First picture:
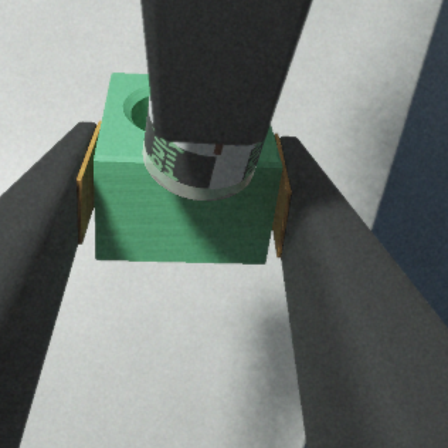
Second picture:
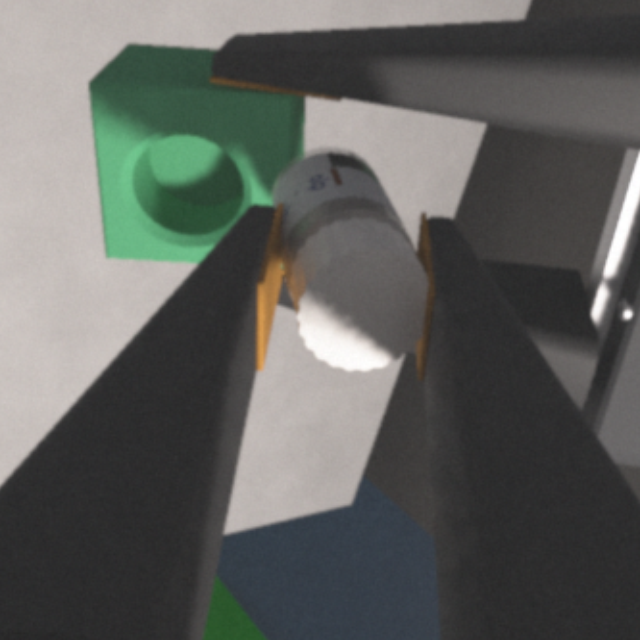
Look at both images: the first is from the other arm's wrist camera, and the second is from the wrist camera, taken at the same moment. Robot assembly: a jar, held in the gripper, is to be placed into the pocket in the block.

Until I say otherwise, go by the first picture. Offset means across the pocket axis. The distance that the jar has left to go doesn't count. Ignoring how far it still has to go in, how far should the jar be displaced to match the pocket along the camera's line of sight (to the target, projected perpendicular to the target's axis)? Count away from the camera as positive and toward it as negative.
+30.4 mm
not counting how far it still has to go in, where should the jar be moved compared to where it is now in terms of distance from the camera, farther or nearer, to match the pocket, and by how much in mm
farther, 30.4 mm
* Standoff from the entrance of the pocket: 4.6 mm
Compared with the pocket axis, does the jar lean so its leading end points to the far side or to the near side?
Far side
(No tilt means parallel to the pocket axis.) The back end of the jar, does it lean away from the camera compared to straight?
No
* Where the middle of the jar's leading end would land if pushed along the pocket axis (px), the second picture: (326, 185)
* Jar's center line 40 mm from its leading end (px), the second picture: (357, 284)
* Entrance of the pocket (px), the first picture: (179, 108)
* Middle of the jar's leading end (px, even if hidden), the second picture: (325, 195)
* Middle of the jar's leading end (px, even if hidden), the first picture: (197, 163)
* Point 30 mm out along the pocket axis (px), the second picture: (151, 261)
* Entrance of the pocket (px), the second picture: (186, 190)
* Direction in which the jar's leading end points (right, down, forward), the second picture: [-0.21, -0.38, 0.90]
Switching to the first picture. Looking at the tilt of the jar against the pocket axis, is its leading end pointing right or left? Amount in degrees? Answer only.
Left, 5.2°
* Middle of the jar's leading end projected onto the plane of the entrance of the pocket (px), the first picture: (196, 181)
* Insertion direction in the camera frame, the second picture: [-0.01, -0.45, 0.89]
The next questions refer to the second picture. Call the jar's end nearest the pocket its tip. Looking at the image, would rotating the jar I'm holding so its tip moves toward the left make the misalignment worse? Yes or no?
Yes
